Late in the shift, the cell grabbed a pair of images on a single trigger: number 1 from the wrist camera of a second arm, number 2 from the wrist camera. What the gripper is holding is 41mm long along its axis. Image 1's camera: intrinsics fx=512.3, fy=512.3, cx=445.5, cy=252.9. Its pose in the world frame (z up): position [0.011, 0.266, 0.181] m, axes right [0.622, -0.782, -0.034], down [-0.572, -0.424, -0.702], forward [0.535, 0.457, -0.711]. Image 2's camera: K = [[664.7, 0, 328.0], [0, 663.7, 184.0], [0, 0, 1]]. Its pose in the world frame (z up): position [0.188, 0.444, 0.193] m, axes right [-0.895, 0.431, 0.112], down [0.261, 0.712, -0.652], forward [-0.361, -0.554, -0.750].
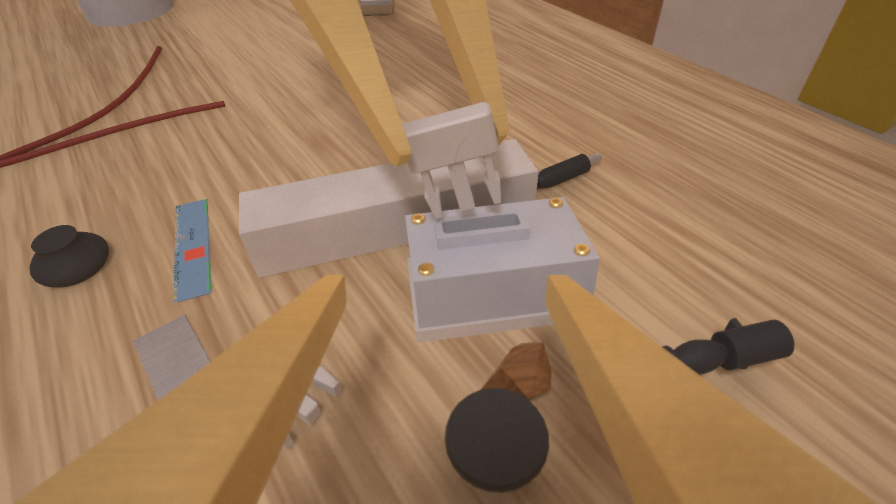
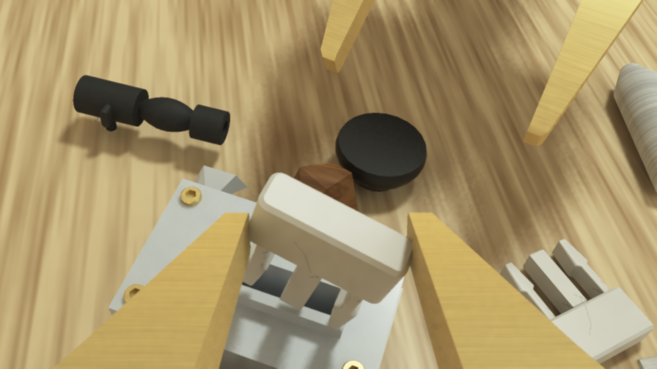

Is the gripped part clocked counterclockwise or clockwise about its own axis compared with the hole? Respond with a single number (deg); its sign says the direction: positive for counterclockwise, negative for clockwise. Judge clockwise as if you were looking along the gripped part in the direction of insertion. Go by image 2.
-4
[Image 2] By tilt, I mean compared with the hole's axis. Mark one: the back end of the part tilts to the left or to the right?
right
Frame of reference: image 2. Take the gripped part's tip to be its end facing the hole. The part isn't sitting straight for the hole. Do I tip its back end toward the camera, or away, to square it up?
Away
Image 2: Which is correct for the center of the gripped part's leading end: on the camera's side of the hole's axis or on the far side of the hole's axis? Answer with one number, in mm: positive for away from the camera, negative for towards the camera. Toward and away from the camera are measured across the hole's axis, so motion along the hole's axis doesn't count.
-5.9
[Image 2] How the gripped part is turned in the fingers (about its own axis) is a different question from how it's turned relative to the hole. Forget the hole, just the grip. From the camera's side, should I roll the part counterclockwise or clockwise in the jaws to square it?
counterclockwise
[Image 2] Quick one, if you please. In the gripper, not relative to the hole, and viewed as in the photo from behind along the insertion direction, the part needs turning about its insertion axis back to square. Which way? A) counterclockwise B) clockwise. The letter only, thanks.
A
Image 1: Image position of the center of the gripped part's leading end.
(467, 205)
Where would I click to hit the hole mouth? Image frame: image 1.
(480, 223)
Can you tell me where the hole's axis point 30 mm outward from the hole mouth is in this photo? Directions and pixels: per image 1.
(480, 158)
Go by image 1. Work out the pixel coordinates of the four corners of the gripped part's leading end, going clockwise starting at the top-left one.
(434, 208), (498, 192), (501, 202), (435, 218)
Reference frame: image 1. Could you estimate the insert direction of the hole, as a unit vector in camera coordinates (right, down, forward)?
[0.05, 0.78, 0.62]
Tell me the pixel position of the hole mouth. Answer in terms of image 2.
(283, 283)
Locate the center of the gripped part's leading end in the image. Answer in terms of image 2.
(295, 294)
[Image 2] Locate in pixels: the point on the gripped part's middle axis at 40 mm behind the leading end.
(338, 223)
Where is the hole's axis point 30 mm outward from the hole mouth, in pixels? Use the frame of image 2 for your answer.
(286, 227)
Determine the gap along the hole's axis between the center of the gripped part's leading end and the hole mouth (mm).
6.5 mm
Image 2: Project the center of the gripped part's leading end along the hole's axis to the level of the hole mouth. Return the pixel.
(294, 304)
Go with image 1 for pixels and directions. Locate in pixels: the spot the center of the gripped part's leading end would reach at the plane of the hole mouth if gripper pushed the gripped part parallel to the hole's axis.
(467, 218)
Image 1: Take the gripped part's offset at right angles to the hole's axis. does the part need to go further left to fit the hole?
no
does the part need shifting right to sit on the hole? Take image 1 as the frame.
yes
